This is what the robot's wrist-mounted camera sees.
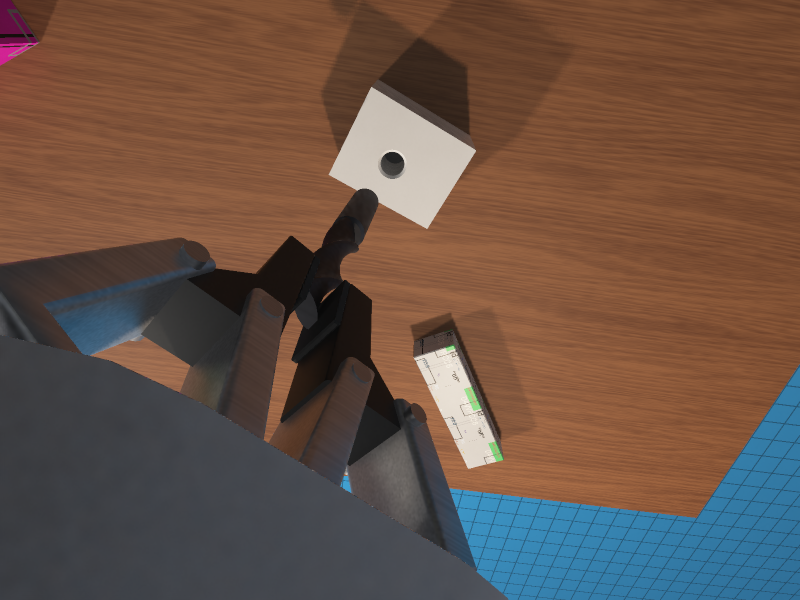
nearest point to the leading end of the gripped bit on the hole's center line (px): (387, 187)
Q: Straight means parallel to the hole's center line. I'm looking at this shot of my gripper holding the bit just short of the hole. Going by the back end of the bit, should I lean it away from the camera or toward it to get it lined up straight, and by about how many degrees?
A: Away from the camera, 5°
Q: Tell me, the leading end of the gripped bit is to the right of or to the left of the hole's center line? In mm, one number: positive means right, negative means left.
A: -7.3
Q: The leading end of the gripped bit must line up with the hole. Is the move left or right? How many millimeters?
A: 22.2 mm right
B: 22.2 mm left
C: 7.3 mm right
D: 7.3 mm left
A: C
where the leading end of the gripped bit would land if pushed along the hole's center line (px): (373, 176)
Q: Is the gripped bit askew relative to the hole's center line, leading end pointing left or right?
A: right
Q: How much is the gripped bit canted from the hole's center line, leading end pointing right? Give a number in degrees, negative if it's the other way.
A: +3
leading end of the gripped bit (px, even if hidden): (365, 201)
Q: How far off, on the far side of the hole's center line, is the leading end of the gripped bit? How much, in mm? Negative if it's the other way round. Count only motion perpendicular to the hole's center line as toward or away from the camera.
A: +8.6
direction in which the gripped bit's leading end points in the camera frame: [0.06, -0.41, 0.91]
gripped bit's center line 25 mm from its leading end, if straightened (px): (358, 221)
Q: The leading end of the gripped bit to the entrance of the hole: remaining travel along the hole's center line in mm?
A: Hard to tell from nearly end-on: roughly 21 to 47 mm. A look from the side would help.
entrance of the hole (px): (392, 164)
